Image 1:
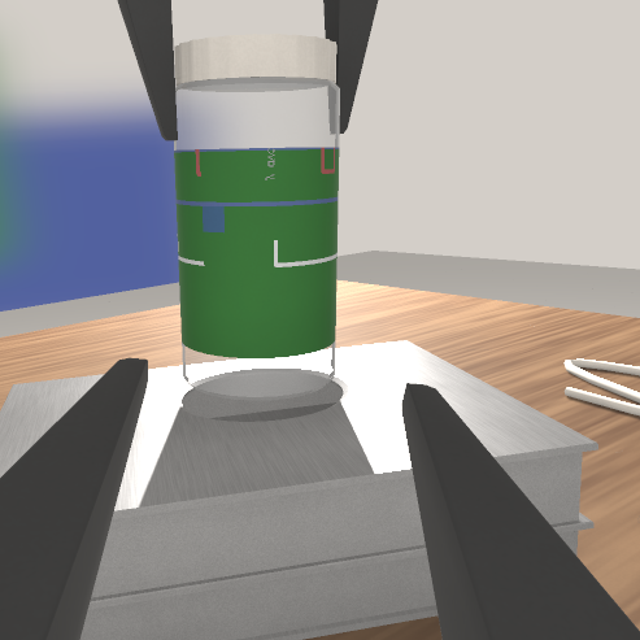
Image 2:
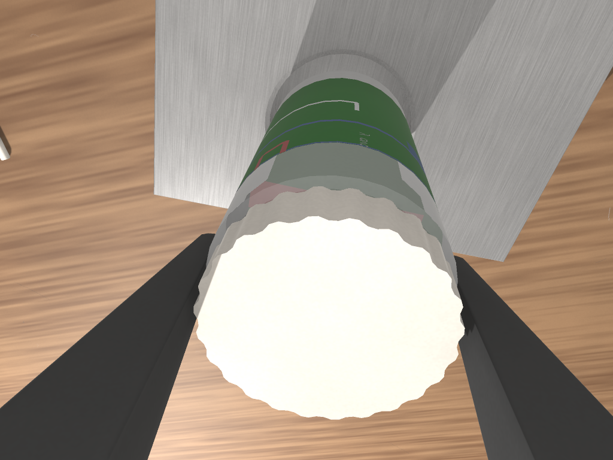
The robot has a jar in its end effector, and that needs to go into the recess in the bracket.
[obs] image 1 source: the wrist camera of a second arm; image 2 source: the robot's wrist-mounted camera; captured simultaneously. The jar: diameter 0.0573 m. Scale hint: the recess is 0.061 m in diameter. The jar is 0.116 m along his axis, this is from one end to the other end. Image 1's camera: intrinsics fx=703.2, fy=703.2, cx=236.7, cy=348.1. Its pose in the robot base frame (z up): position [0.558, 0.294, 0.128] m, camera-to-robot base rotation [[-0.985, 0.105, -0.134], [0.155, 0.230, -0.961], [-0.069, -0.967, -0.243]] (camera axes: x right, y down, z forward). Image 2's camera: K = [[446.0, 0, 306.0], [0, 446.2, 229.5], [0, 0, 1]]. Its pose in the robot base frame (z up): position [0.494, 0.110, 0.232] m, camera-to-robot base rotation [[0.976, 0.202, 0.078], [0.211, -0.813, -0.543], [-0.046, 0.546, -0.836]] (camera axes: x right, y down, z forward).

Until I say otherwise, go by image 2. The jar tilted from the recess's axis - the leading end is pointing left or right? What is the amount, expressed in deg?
Right, 2°

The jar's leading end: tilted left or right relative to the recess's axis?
Right

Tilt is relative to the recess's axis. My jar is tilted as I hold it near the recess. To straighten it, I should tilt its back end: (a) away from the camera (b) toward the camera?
a

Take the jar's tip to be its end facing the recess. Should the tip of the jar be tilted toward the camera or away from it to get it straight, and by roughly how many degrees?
Toward the camera, 2°

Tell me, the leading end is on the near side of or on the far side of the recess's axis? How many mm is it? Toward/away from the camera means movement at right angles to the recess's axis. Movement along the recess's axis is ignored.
Far side, 3 mm
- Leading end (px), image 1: (258, 377)
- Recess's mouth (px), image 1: (261, 391)
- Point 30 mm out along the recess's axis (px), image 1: (256, 313)
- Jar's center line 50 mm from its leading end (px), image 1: (257, 245)
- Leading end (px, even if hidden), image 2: (339, 139)
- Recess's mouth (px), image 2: (339, 128)
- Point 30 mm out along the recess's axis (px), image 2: (341, 157)
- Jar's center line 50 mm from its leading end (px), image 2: (335, 190)
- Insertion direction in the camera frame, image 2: [0.05, -0.55, 0.84]
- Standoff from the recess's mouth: 5 mm
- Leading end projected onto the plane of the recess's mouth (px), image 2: (338, 135)
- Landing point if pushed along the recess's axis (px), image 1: (259, 389)
